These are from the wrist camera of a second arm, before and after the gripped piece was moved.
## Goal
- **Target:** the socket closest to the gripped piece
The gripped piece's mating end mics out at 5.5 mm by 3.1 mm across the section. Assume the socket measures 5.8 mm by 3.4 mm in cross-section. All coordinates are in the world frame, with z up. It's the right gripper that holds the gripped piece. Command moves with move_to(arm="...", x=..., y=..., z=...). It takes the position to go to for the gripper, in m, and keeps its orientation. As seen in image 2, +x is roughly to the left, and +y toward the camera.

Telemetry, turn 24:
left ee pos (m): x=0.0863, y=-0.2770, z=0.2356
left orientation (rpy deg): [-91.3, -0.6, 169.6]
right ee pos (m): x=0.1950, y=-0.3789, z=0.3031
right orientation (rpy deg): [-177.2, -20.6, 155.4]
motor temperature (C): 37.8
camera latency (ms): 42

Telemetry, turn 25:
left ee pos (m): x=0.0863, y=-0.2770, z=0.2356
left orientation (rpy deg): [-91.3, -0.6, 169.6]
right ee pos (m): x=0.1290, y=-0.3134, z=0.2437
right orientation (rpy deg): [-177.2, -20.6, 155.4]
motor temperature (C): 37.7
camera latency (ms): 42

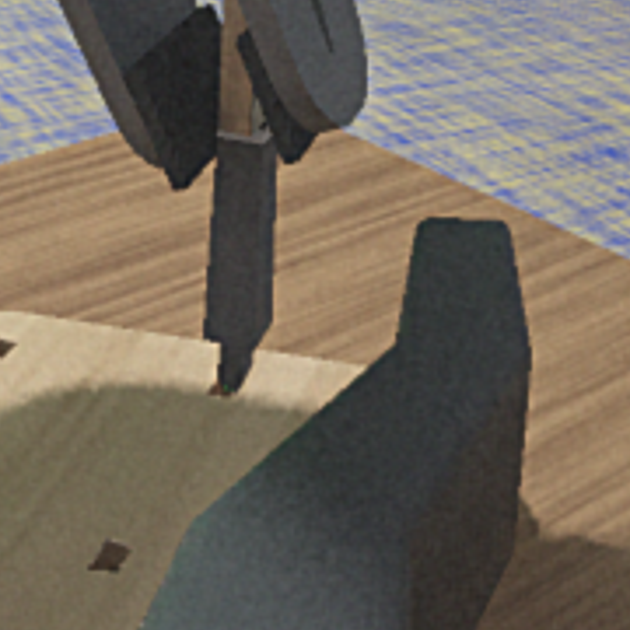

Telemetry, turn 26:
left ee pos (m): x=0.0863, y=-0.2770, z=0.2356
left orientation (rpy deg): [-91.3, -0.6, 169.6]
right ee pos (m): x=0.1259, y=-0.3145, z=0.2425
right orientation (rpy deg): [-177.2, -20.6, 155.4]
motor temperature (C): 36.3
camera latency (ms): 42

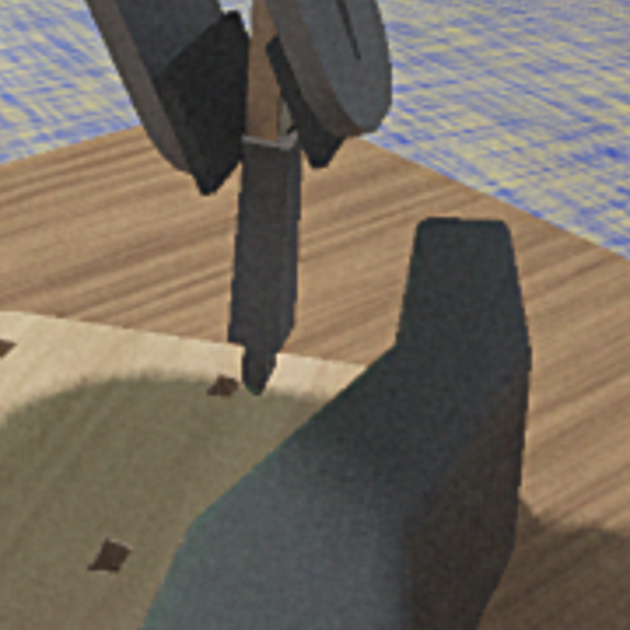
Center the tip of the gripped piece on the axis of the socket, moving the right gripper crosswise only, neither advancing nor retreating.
move_to(arm="right", x=0.1298, y=-0.3236, z=0.2425)
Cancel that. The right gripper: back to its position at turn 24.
move_to(arm="right", x=0.1950, y=-0.3789, z=0.3031)
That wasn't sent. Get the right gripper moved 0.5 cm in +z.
move_to(arm="right", x=0.1259, y=-0.3145, z=0.2475)
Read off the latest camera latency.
42 ms
